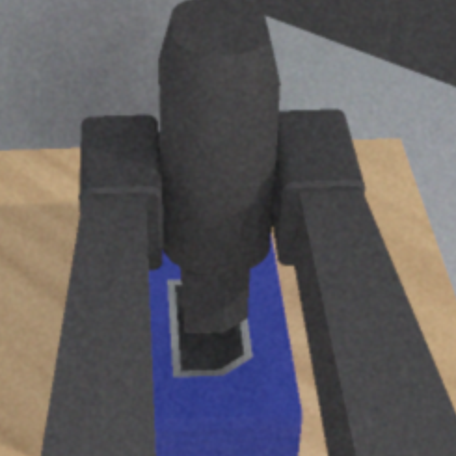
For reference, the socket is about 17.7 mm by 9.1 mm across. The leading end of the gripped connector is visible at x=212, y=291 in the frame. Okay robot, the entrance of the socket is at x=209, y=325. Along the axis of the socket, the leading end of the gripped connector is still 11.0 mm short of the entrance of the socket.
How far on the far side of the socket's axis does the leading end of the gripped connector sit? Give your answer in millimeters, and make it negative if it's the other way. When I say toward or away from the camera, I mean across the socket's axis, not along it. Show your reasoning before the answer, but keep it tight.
Leading end at x=212, y=291, socket at x=209, y=325
Gap along the axis ≈ 11.0 mm
Pushed straight in, it lands at x=211, y=349
Its miss has a component of 23.9 px nearer to the camera
Scale that way ≈ 4.99 px/mm
Offset = 23.9 / 4.99 = 4.8 mm
Final answer: -4.8
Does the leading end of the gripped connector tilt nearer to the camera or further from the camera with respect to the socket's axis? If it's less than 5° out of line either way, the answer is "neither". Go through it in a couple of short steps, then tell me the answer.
If it were straight, the gripped connector would be seen about 47° from end-on
It's seen about 50° from end-on
Its top leans 50 - 47 = 3° further from the camera, so its leading end points nearer to the camera
Final answer: neither
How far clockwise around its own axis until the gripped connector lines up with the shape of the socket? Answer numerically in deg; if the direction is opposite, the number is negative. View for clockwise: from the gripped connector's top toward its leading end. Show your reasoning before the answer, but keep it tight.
Across its leading end, its midline runs from x=181, y=292 to x=243, y=291
Matched to the socket, that would run from x=181, y=292 to x=243, y=291
So it's rolled about 0°
Final answer: 0
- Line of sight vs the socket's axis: 46°
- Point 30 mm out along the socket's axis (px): x=212, y=156
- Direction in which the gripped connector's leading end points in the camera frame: [0.01, 0.81, 0.58]
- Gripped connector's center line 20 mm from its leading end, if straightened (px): x=215, y=172
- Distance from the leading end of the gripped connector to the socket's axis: 4.8 mm
